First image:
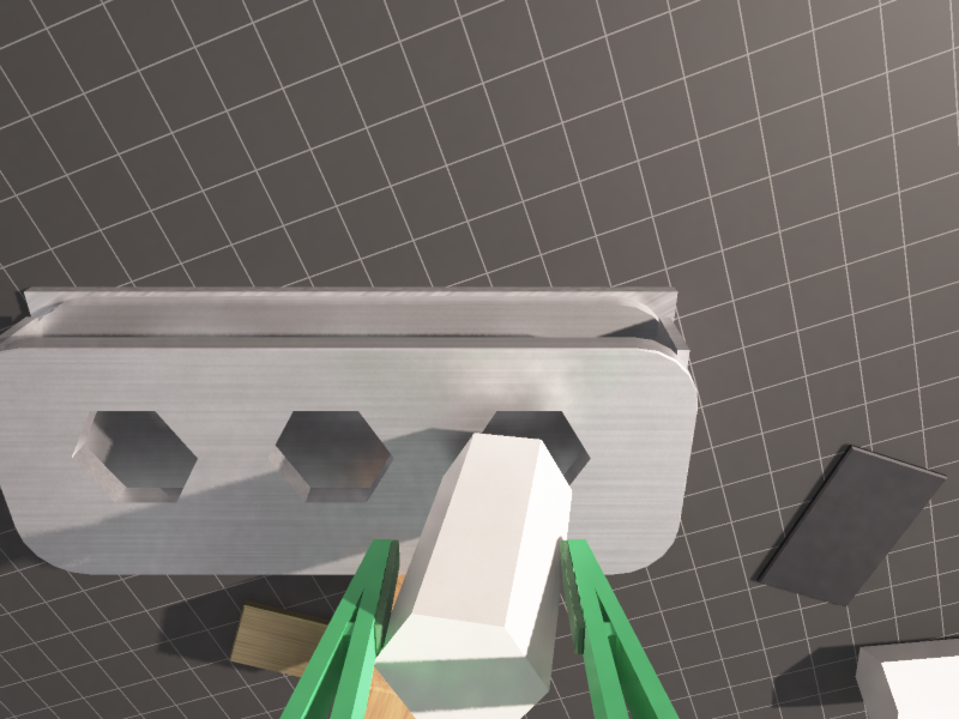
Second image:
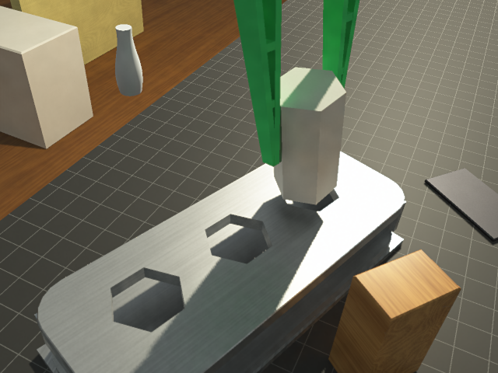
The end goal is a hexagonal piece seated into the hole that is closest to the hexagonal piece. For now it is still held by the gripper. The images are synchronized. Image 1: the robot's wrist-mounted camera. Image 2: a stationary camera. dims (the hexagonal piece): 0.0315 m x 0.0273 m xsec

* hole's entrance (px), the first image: (527, 458)
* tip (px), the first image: (506, 483)
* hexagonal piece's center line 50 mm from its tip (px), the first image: (465, 648)
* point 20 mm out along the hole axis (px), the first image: (532, 508)
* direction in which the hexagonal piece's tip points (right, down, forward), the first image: [0.18, -0.45, 0.87]
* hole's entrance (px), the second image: (308, 190)
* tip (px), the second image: (304, 181)
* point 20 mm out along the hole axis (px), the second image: (314, 159)
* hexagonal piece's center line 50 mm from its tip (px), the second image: (307, 100)
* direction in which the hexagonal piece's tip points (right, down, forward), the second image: [0.07, 0.67, 0.74]
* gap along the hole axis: 9.8 mm
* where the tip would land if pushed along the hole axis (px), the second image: (302, 196)
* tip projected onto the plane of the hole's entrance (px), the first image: (505, 460)

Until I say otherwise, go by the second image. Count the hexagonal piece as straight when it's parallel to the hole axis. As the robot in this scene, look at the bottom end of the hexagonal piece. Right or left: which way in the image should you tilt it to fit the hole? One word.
left

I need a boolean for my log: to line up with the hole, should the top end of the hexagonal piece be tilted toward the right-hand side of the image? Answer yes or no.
yes

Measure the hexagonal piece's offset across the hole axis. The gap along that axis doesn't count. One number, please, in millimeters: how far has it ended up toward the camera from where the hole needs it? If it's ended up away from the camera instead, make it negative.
+5.0 mm

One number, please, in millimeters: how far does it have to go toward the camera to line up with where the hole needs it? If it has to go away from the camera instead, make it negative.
-5.0 mm

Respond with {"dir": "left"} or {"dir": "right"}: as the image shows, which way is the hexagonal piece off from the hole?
{"dir": "left"}

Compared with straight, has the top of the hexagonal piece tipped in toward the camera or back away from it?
It has tipped 9 degrees in toward the camera.
